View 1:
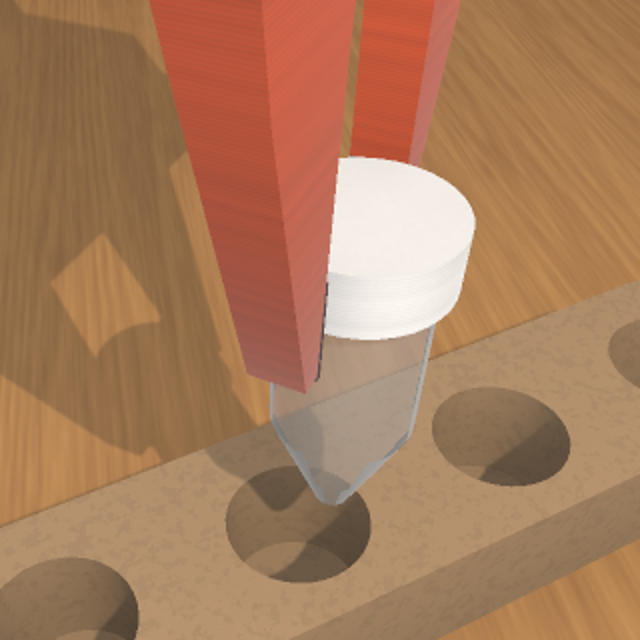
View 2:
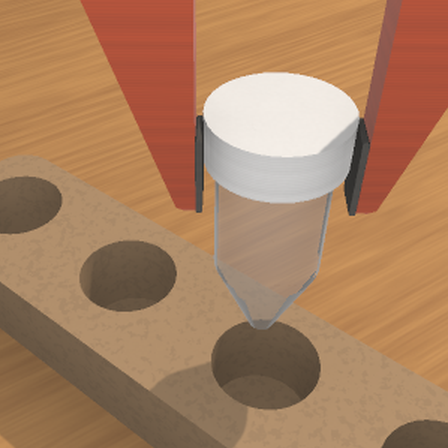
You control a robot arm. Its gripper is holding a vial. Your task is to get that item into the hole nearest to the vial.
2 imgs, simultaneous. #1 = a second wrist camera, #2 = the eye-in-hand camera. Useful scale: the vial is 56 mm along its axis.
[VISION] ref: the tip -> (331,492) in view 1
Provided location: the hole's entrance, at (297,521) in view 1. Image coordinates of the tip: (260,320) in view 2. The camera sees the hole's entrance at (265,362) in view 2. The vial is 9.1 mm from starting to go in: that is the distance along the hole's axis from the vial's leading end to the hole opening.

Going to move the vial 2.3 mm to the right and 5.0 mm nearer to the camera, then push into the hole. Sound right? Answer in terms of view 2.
Yes. It's already straight, so go ahead.
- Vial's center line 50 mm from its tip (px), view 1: (361,249)
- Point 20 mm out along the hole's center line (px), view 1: (300,446)
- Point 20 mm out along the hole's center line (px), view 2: (273,307)
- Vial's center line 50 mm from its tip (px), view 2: (278,138)
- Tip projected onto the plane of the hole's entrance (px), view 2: (257,343)
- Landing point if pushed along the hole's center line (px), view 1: (329,524)

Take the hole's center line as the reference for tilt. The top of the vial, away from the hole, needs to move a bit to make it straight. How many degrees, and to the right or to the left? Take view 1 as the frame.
2° to the left

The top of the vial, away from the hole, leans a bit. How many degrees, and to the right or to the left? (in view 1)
2° to the right
